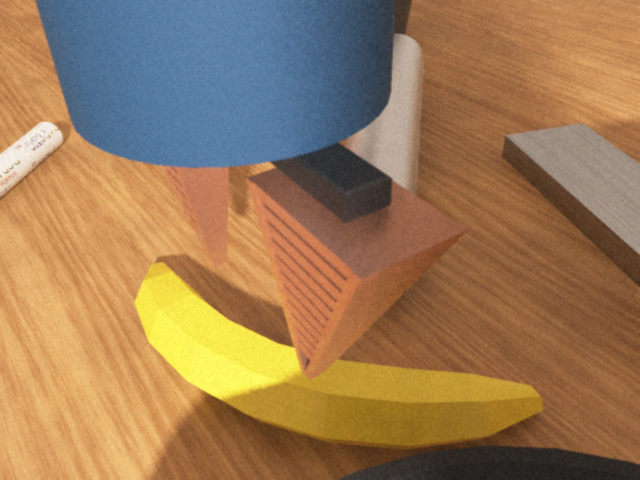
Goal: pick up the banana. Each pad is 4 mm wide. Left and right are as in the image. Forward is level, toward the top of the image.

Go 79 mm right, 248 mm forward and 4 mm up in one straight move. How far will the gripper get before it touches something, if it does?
All the way
